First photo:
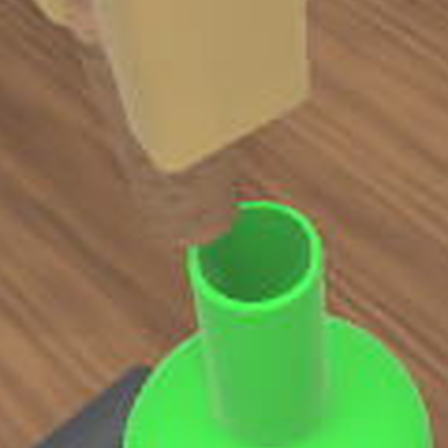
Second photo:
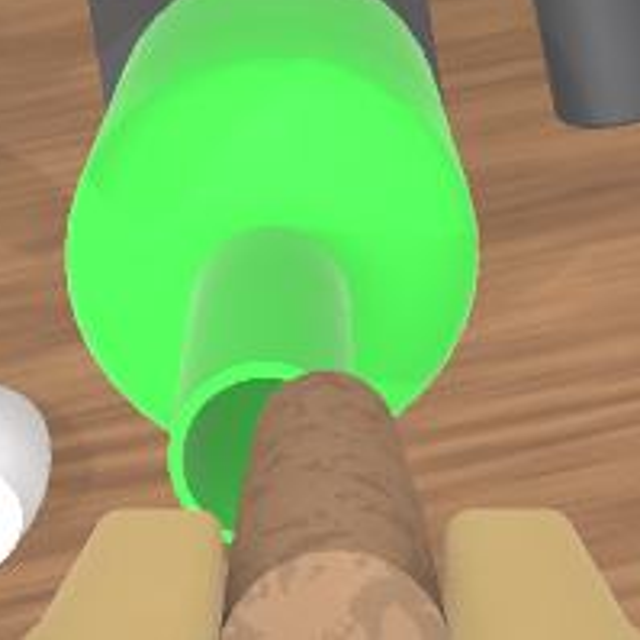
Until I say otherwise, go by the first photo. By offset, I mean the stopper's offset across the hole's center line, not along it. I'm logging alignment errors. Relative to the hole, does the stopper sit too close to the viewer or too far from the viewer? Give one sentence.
It sits too far from the viewer.

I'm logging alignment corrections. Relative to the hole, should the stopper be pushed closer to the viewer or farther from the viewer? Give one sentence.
It should be pushed closer to the viewer.

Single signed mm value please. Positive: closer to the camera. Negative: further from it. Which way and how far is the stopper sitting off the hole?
-3.0

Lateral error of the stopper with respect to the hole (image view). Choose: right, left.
Left

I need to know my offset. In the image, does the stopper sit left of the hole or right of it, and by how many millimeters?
Left of it, 7.4 mm

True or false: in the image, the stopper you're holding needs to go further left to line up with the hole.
False
